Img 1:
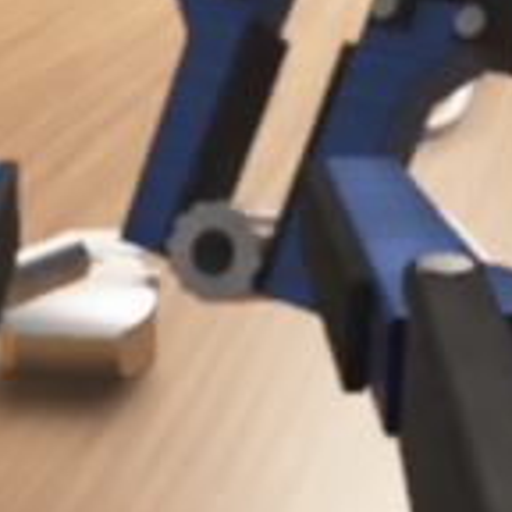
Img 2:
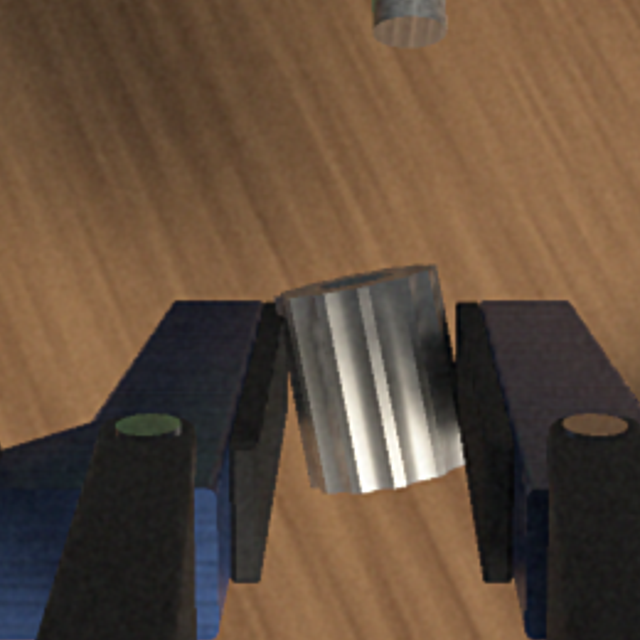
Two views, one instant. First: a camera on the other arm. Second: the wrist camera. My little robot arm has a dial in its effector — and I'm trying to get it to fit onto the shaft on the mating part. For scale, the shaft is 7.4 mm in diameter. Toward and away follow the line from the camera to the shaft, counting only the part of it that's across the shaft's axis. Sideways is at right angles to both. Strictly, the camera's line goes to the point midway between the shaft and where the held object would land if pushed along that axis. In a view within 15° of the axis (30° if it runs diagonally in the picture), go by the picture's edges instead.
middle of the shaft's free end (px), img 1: (73,256)
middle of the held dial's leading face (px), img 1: (212,252)
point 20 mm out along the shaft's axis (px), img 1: (168,218)
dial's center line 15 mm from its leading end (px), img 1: (254,254)
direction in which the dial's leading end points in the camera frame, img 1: [-0.48, -0.16, -0.86]
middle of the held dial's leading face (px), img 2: (355,280)
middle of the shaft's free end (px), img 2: (409,32)
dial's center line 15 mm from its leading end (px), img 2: (384,432)
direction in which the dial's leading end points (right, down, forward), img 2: [-0.19, -0.98, -0.01]
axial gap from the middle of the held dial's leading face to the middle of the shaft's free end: 24.0 mm
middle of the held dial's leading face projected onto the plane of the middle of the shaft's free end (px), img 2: (354,54)
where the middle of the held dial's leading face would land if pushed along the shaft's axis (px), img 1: (101,301)

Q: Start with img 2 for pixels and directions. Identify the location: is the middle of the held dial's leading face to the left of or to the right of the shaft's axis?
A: left

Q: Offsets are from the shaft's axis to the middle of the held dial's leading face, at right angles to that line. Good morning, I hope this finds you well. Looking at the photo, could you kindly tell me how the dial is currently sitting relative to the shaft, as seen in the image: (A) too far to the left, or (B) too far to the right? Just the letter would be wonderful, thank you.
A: A

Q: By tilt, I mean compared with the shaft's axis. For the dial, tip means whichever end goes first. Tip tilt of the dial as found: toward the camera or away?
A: As found, the tip is tilted 21.7° toward the camera.

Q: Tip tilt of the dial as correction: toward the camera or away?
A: As correction, the tip should be tilted 21.7° away from the camera.

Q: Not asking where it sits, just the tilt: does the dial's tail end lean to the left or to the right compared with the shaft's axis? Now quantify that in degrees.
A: right, 10.3°

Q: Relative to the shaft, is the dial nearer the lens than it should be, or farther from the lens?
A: Farther

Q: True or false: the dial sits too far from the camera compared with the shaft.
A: True

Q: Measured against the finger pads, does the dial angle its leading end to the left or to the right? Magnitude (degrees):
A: left, 11.0°
